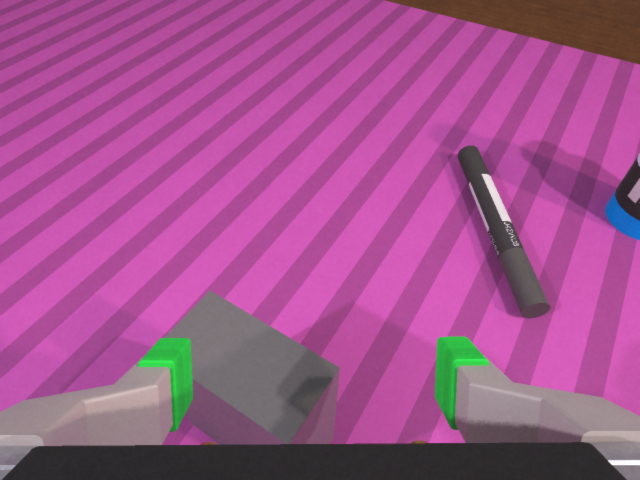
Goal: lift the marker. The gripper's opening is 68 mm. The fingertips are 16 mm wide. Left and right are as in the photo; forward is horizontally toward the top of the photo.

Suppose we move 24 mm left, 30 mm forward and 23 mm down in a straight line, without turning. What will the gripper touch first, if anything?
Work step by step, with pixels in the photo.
Path of the gripper's tip: (314, 368) to (246, 318)
Height above the table: 113 mm to 91 mm
Nothing is in the way.
Answer: Nothing
